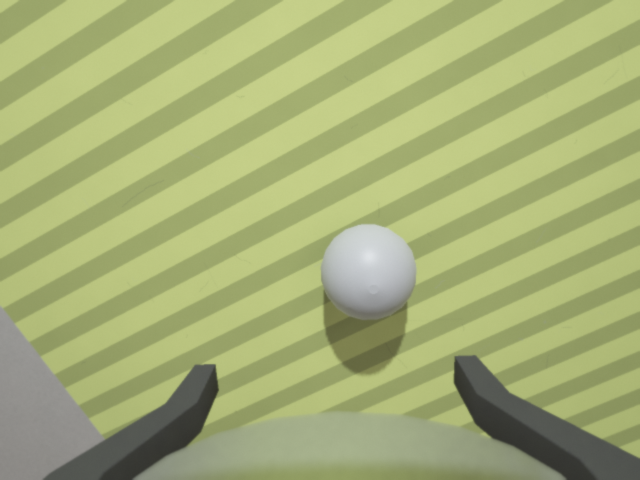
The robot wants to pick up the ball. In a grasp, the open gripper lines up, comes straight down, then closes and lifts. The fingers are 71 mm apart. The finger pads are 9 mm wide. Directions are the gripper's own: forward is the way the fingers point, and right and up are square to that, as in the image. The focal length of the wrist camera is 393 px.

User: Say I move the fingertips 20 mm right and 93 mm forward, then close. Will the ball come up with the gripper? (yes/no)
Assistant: yes

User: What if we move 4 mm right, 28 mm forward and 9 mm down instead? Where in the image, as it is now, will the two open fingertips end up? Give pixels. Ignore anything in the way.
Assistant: [250, 356] and [440, 349]

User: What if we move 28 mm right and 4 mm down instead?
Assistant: [310, 386] and [547, 379]

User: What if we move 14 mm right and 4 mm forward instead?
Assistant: [265, 369] and [496, 361]

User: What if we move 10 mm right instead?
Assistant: [249, 376] and [487, 368]

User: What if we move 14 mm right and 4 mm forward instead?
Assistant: [265, 368] and [495, 360]
